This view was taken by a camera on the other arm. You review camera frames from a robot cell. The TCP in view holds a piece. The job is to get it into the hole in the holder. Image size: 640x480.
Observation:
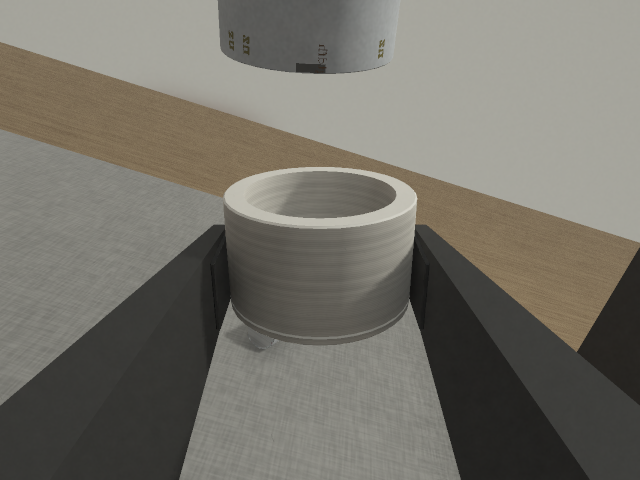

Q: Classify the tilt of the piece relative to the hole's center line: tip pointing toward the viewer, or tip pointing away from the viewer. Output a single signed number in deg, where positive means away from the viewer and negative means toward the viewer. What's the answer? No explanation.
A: 10
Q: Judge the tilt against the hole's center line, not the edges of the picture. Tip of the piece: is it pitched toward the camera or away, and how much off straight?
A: Away, 10°
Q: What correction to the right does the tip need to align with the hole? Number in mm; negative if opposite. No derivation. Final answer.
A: 2.5
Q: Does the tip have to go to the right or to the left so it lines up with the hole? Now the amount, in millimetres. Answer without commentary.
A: Right, 2.5 mm
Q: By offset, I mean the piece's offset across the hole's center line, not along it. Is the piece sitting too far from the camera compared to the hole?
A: No
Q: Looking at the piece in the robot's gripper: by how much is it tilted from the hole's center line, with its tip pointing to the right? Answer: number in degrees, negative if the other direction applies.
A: -3
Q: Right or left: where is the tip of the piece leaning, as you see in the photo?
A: left
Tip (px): (307, 51)
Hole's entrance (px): (319, 191)
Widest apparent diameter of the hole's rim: 153 px
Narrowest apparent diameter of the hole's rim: 47 px
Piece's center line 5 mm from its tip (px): (308, 23)
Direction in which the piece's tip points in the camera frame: [-0.05, 0.83, 0.55]
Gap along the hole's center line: 30.4 mm
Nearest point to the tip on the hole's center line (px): (319, 49)
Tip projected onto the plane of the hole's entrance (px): (308, 200)
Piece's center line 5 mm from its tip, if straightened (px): (307, 23)
